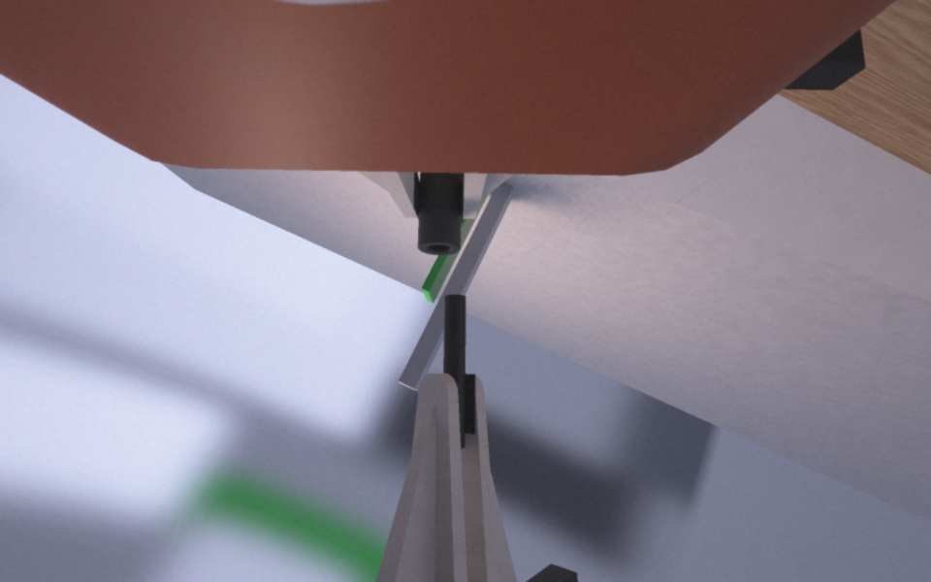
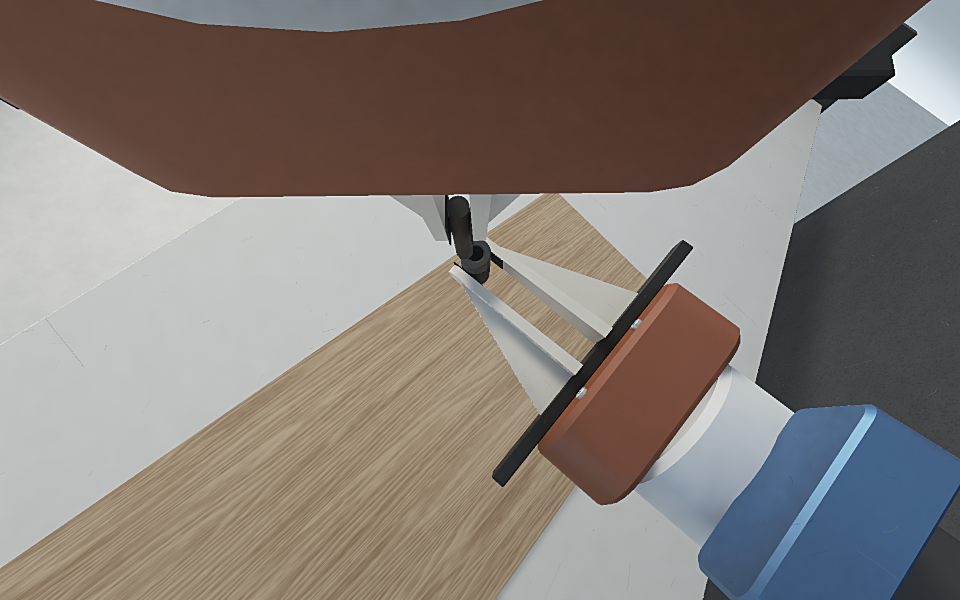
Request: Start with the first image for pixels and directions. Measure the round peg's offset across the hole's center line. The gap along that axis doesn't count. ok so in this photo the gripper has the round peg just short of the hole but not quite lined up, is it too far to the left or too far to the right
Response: too far to the right
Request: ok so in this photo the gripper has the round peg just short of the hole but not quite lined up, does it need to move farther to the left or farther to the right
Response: farther to the left
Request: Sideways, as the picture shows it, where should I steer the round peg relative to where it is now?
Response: Further left
